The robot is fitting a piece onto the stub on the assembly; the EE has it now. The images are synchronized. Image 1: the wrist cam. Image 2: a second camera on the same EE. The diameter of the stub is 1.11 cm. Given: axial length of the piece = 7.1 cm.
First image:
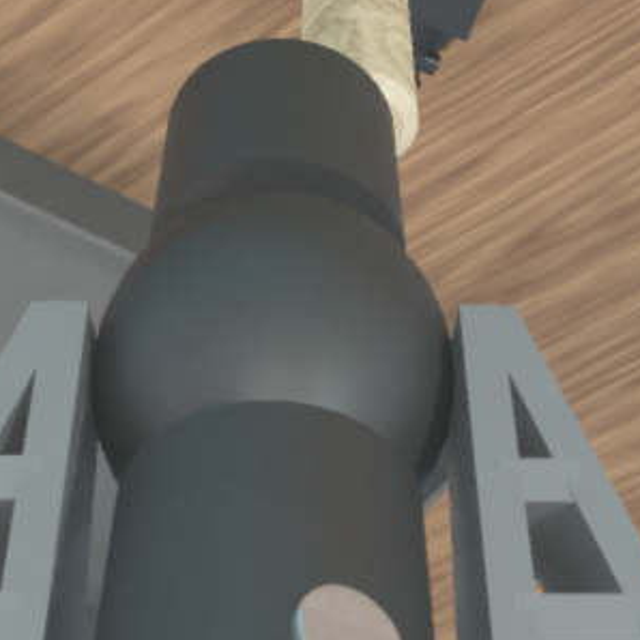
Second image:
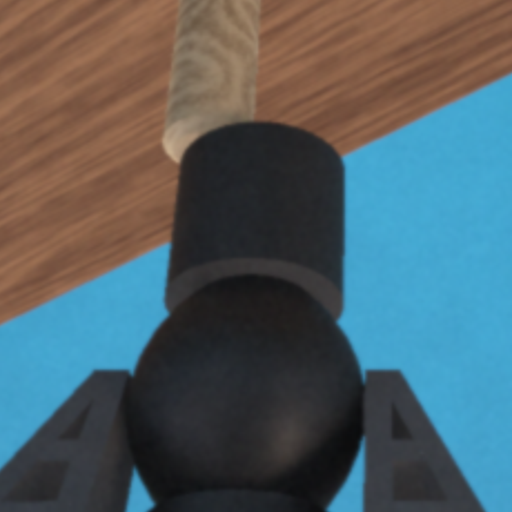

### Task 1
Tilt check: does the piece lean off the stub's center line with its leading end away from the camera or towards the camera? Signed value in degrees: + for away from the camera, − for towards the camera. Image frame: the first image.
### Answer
1

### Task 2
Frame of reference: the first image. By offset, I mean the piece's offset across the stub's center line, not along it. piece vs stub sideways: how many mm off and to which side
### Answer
7 mm, left

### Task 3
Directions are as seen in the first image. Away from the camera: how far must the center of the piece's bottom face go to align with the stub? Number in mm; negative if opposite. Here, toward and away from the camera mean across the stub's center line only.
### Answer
1
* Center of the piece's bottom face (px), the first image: [281, 135]
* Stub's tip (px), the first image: [358, 130]
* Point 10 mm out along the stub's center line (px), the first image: [359, 195]
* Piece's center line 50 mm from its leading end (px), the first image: [267, 594]
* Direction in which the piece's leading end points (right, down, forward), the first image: [-0.01, -0.52, 0.85]
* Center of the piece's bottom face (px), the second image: [263, 170]
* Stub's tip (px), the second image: [207, 152]
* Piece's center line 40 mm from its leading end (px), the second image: [242, 488]
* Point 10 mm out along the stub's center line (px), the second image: [201, 219]
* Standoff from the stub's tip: 2 mm
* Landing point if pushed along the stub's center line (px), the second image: [263, 155]
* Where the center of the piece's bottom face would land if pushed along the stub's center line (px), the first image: [281, 121]
